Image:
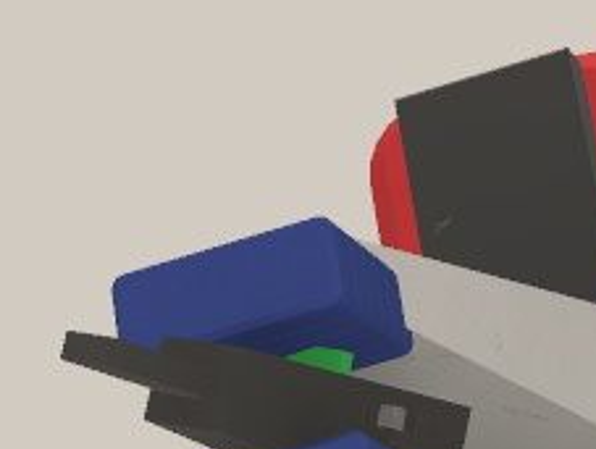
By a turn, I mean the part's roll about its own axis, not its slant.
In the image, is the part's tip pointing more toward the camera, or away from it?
toward
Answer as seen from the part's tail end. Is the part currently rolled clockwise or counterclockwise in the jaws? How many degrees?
25 deg counterclockwise
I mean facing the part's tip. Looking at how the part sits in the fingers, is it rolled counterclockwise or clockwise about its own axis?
clockwise
